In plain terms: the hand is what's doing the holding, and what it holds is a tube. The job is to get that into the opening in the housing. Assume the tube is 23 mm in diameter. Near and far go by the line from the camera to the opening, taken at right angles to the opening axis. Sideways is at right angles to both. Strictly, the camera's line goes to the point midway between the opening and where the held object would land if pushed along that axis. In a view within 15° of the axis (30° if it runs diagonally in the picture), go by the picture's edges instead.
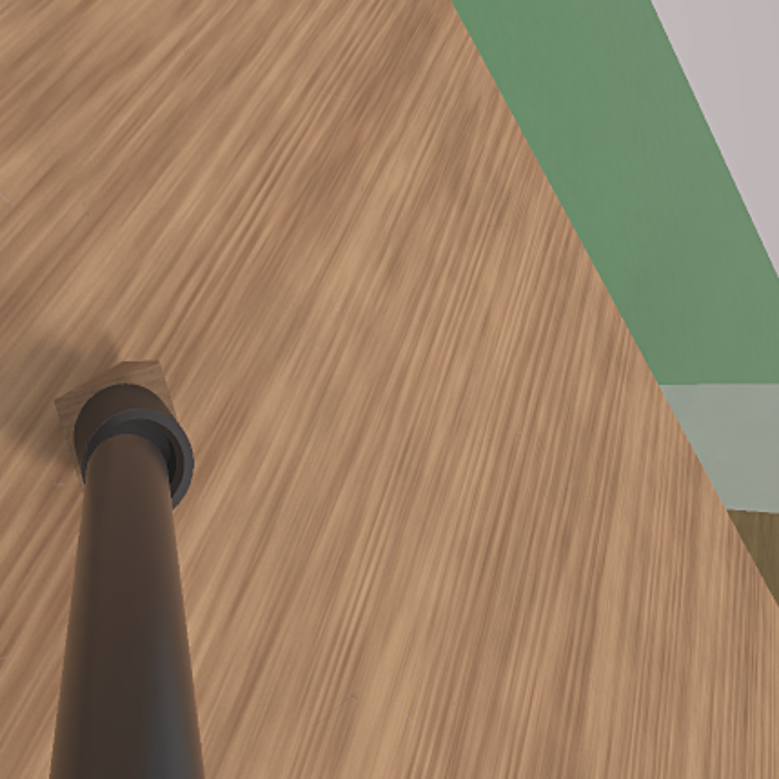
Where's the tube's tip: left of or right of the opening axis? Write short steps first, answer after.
Tip at [127, 474], opening at [138, 466]
Gap along the axis ≈ 9.4 mm
Pushed straight in, it lands at [122, 464]
Its miss has a component of 13.8 px left
Scale that way ≈ 3.47 px/mm
Offset = 13.8 / 3.47 = 4.0 mm
So: Left

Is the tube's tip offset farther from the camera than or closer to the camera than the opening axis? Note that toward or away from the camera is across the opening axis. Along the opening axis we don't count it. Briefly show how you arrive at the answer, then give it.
Tip at [127, 474], opening at [138, 466]
Gap along the axis ≈ 9.4 mm
Pushed straight in, it lands at [122, 464]
Its miss has a component of 9.1 px closer to the camera
Scale that way ≈ 3.42 px/mm
Offset = 9.1 / 3.42 = 2.7 mm
So: Closer

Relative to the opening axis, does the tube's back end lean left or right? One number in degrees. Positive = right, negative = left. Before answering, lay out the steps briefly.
Tip at [127, 474]
50 mm back along its center line: [127, 563]
If it were straight, that would be at [157, 549]
The difference has a component of 33.9 px left
At about 4.58 px/mm, that's 33.9 / 4.58 = 7.4 mm
Its back end leans asin(7.4 / 50) = 9° that way, so its tip points right
So: -9
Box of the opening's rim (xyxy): [99, 425, 177, 506]
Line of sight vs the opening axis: 20 deg
